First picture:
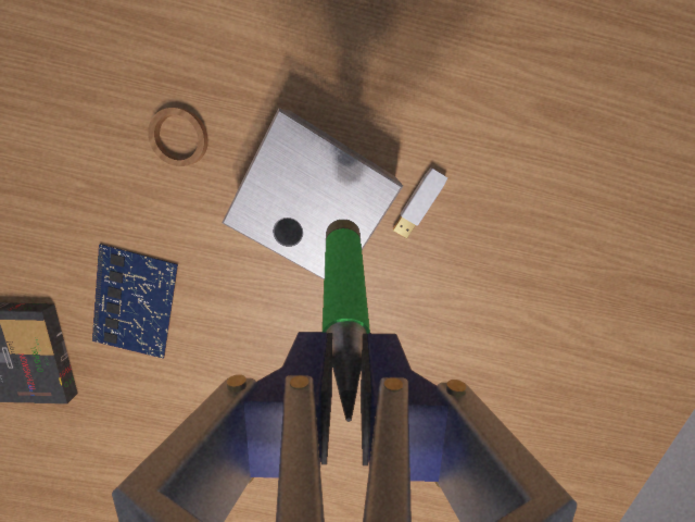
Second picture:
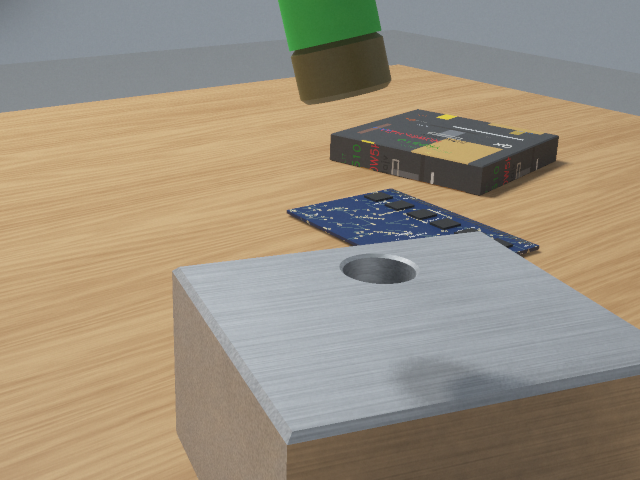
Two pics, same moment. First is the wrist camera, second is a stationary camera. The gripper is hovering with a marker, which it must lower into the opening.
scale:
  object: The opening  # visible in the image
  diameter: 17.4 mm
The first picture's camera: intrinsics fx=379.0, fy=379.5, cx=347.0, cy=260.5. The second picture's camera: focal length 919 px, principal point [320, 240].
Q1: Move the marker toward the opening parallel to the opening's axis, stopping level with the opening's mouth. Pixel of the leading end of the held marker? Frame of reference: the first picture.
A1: [344, 211]
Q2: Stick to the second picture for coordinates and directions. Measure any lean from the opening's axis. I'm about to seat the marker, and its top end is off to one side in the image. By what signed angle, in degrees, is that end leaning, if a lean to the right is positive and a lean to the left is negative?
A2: -15°
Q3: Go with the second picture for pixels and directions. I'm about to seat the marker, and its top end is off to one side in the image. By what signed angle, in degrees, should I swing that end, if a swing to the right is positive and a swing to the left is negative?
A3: 15°
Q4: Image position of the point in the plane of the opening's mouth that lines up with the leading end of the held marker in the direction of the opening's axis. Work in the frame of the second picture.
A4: [336, 334]
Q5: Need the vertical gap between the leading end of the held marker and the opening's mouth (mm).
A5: 48.1
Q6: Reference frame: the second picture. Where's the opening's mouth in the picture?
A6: [379, 268]
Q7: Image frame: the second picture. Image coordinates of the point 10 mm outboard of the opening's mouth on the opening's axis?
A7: [381, 228]
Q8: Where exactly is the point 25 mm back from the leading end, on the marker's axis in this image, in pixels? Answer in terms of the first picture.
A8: [343, 263]
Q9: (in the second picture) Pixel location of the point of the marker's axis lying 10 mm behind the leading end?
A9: [335, 40]
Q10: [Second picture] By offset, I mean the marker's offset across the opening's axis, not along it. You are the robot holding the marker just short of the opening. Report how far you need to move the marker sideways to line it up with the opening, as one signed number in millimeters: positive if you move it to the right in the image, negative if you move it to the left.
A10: +8.4 mm
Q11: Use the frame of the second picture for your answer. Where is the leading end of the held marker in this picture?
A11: [347, 95]
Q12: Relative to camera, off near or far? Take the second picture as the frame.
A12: Near
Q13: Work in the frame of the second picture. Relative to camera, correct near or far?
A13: Far
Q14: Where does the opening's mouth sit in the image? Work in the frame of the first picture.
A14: [288, 232]
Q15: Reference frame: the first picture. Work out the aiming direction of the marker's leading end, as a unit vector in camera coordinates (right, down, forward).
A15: [-0.03, -0.59, 0.81]
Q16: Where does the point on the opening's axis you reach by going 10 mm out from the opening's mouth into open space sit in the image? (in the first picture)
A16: [285, 236]
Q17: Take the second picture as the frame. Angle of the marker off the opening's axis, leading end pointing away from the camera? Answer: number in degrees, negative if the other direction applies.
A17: -7
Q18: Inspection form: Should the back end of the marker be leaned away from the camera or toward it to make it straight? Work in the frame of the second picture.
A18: The back end should be leaned 7° toward the camera.
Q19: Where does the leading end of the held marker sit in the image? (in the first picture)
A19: [342, 232]
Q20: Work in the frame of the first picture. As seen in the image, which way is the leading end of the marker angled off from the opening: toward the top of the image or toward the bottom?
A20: top
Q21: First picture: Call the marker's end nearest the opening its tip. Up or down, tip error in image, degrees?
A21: Up 16°
